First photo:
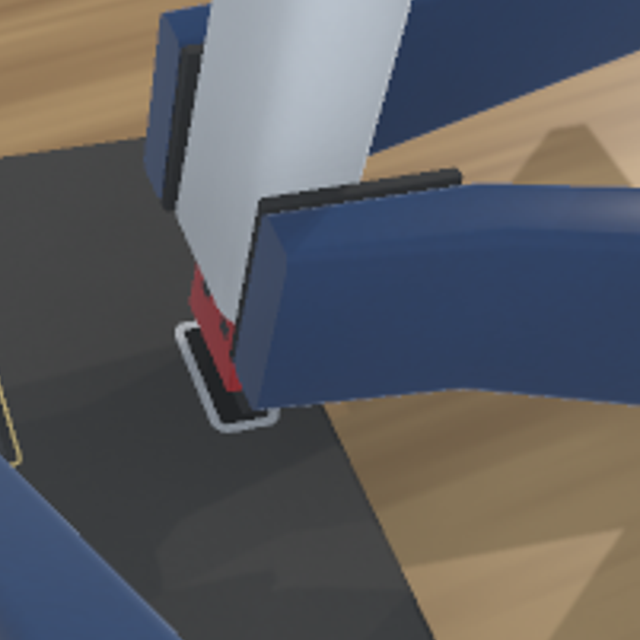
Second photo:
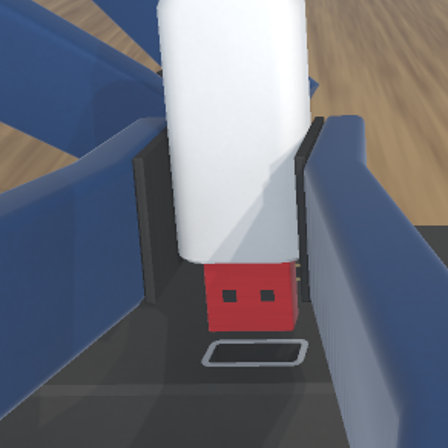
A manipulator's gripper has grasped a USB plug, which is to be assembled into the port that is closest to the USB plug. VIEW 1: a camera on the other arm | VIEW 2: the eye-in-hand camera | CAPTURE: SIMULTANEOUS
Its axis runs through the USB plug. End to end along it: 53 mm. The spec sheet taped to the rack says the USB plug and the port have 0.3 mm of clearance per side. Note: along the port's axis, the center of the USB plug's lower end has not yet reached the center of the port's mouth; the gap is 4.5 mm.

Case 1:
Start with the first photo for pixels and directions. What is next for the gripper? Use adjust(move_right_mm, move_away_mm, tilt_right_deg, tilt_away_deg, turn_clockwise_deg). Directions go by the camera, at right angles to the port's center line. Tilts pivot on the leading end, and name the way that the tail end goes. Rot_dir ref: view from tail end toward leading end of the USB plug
adjust(0.2, 0.1, -1, -1, 0)
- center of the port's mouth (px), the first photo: (225, 372)
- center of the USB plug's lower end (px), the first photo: (228, 343)
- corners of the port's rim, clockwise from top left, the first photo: (182, 330), (229, 322), (271, 416), (221, 425)
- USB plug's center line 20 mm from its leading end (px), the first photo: (261, 196)
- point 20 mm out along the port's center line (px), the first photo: (252, 232)
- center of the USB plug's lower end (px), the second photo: (254, 323)
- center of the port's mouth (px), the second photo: (255, 352)
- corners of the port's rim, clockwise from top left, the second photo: (216, 343), (302, 342), (296, 362), (207, 363)
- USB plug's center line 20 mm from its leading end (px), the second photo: (245, 194)
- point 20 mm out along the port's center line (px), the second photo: (247, 223)
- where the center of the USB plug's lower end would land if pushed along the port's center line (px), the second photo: (256, 351)
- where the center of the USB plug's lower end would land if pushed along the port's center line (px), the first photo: (223, 372)
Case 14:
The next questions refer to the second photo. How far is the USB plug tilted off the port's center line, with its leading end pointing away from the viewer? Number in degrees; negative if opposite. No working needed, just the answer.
2
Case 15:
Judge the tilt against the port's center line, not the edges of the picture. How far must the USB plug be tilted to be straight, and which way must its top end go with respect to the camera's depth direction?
2 degrees, top end away from the camera
